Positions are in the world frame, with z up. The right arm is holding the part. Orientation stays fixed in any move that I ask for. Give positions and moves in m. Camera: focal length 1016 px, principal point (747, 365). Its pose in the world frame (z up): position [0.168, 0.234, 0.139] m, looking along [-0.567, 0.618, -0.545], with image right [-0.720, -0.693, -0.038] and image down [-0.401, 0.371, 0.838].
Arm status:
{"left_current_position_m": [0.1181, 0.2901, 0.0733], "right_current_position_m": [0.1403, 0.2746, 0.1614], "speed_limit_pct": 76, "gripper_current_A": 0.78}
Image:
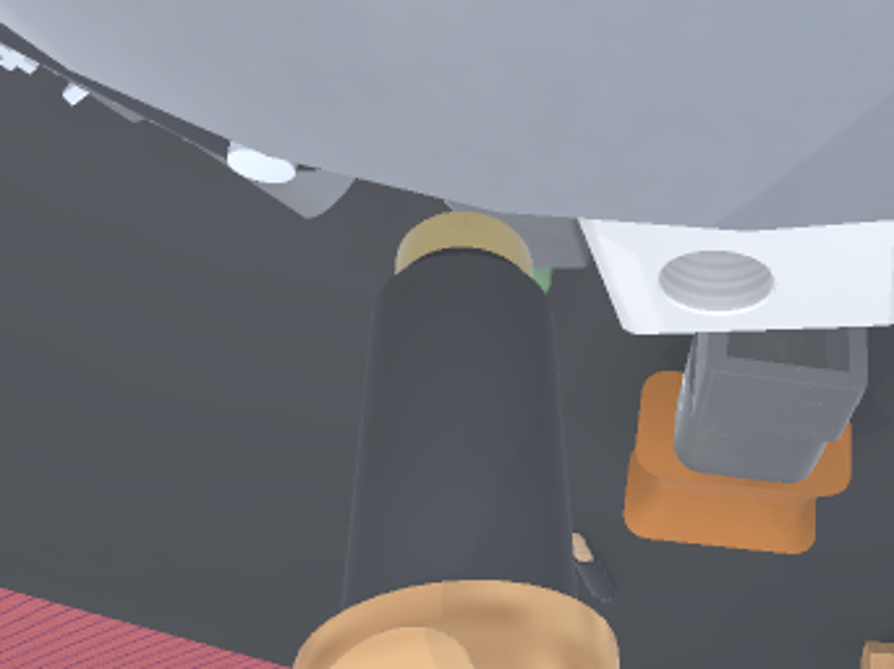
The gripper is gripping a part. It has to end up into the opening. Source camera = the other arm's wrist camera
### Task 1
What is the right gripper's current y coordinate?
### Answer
0.2746
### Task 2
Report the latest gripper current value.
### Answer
0.78 A
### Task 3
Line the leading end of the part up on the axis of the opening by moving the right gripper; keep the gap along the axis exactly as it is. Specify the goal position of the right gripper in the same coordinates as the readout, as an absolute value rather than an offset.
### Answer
[0.1184, 0.2698, 0.1598]
